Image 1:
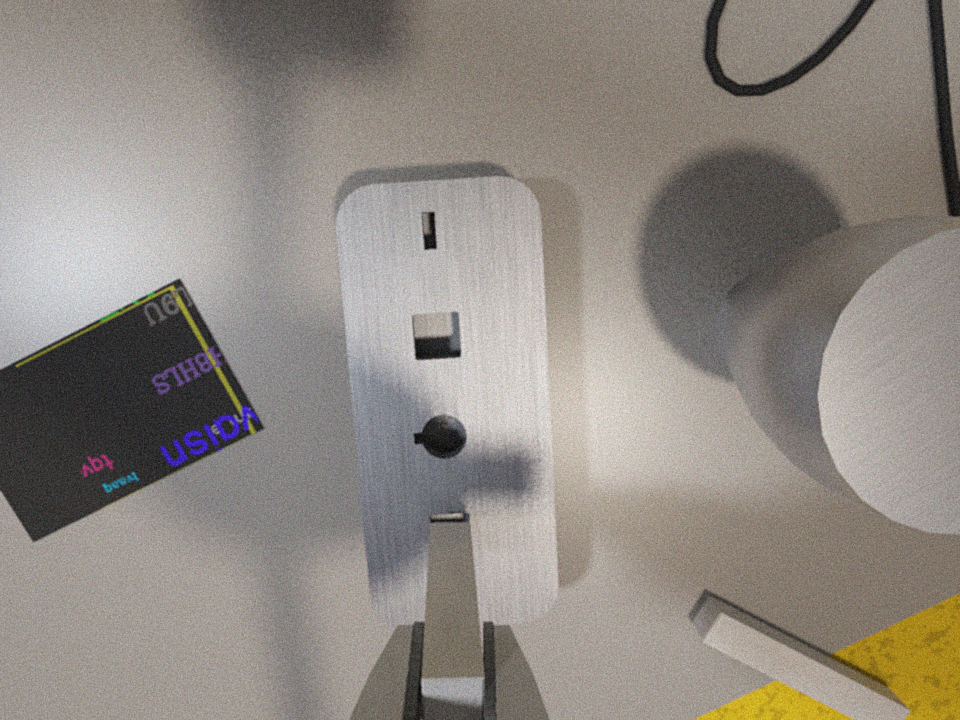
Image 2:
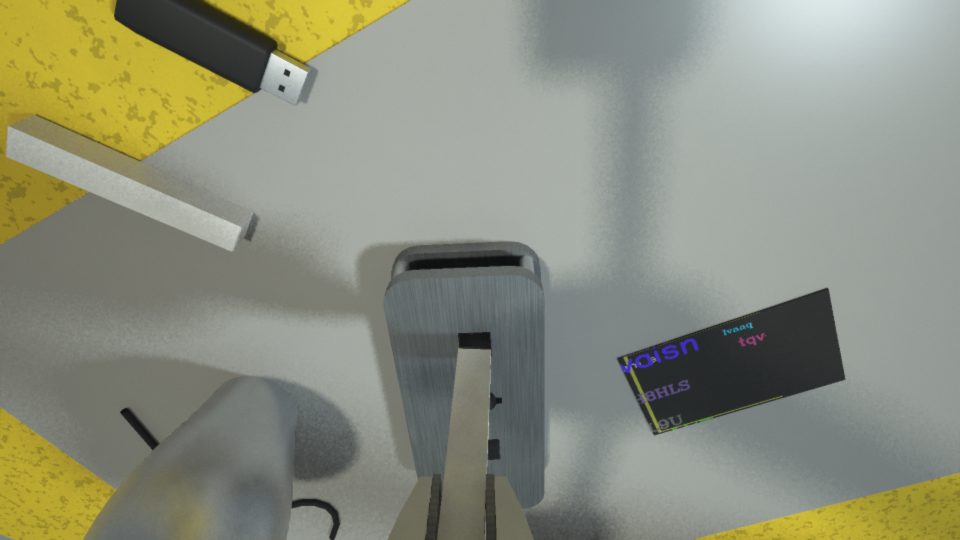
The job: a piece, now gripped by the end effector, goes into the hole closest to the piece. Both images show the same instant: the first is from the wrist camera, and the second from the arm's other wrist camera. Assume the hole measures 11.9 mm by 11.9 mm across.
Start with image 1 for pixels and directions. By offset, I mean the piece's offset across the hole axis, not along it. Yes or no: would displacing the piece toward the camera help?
No
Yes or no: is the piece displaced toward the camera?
Yes
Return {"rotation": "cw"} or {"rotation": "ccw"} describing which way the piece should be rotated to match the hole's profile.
{"rotation": "ccw"}
